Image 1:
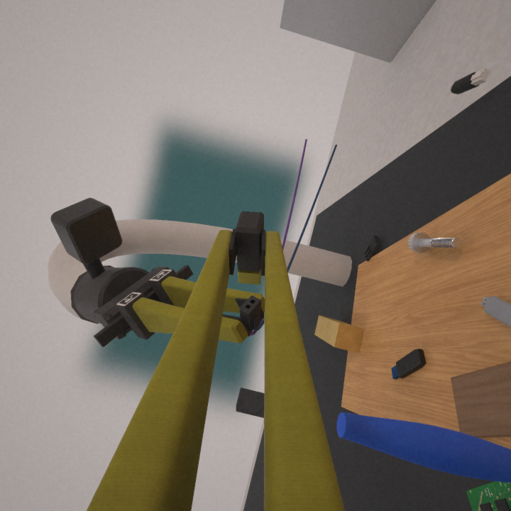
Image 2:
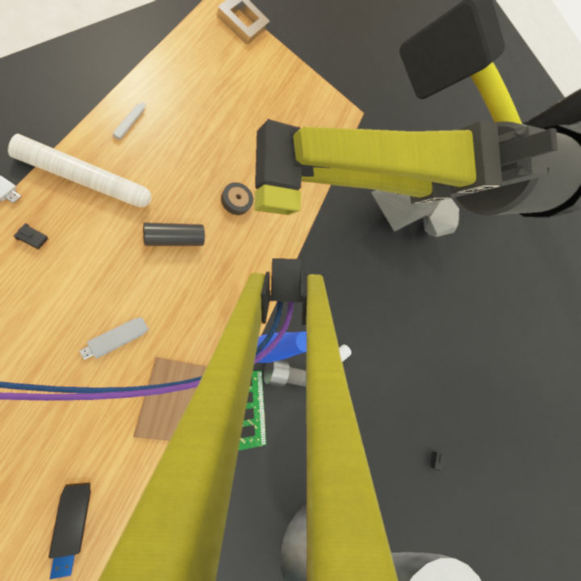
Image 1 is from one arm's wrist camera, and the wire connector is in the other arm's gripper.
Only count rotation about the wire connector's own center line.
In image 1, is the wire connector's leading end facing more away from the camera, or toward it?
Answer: Toward
